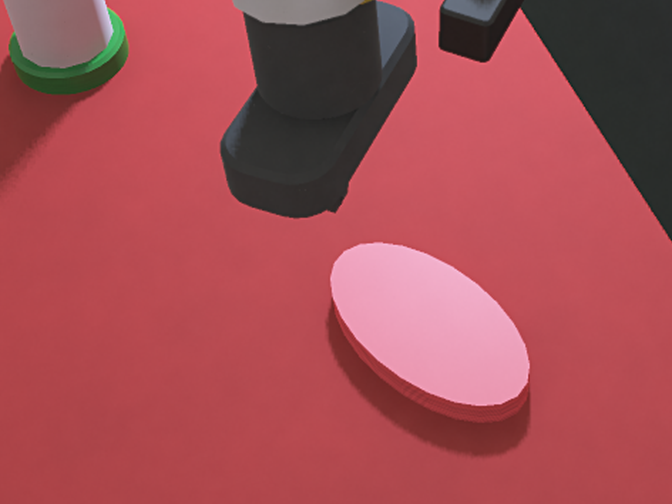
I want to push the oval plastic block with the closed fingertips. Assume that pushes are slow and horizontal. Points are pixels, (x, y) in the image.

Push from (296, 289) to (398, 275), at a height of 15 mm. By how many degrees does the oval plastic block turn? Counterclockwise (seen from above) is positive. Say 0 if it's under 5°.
-23
